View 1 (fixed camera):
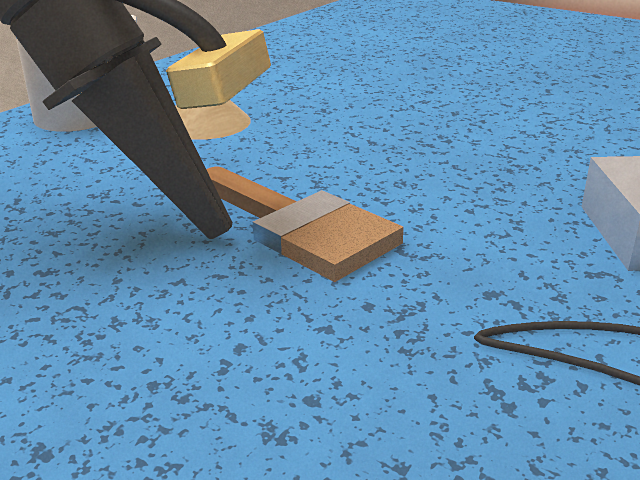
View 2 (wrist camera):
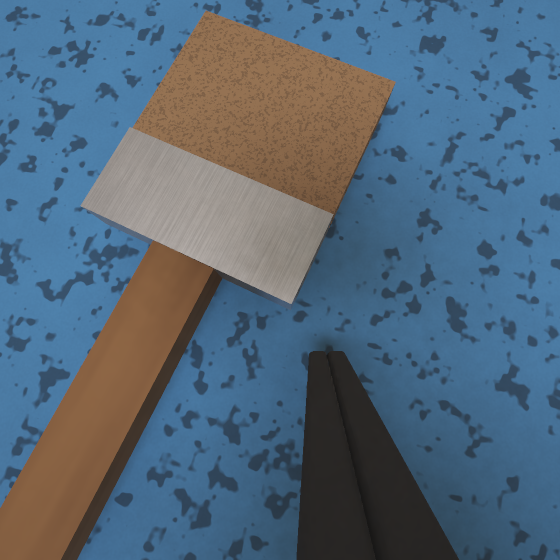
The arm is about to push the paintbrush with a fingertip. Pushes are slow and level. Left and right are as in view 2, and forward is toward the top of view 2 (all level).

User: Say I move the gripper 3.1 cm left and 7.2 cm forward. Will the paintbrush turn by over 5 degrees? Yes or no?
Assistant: Yes
